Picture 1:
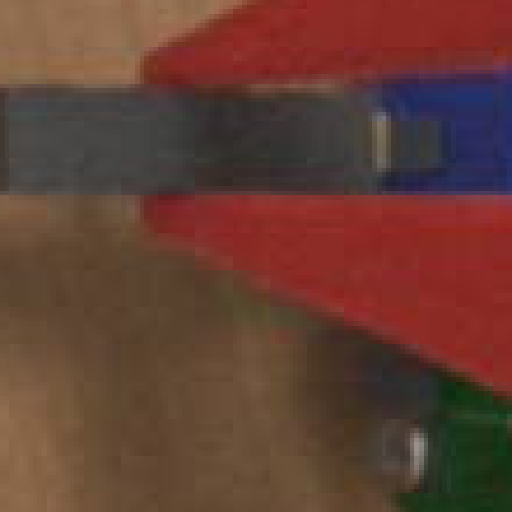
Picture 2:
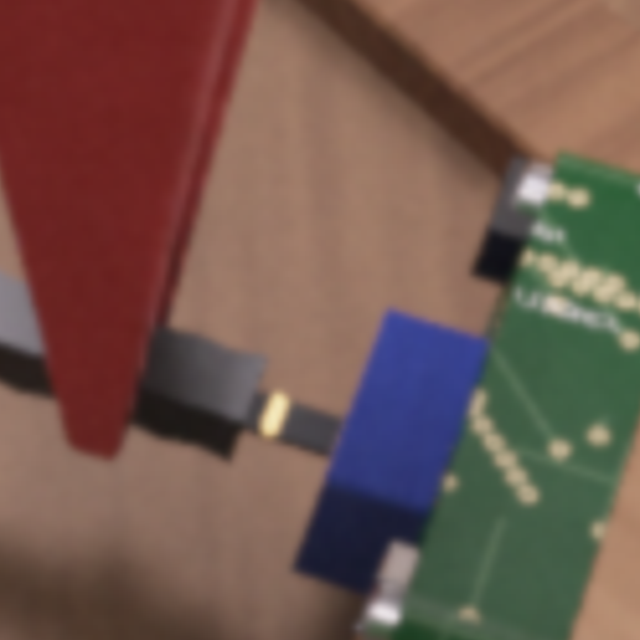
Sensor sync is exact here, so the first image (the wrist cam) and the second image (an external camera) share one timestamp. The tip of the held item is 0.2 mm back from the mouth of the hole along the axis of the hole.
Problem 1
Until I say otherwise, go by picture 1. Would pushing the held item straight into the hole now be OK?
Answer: Yes. It's lined up and straight, so guide it straight in.
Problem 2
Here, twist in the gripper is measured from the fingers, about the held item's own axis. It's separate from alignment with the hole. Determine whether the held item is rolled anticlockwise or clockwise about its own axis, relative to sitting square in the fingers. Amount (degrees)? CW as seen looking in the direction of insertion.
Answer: Can't tell exactly from this view: probably between 26 degrees clockwise and 5 degrees anticlockwise. A closer look or another angle would help.
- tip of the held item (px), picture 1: (437, 143)
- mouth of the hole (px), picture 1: (438, 145)
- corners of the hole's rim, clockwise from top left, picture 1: (432, 114), (445, 114), (444, 176), (432, 176)
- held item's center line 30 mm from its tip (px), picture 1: (45, 139)
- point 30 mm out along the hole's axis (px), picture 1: (46, 142)
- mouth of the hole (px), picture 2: (337, 441)
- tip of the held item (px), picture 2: (336, 438)
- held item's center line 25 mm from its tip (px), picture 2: (40, 341)
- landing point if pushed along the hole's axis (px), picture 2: (338, 439)
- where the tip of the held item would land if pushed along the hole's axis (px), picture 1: (439, 143)
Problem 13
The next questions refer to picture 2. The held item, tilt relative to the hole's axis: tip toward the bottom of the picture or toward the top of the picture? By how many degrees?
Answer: 0 degrees
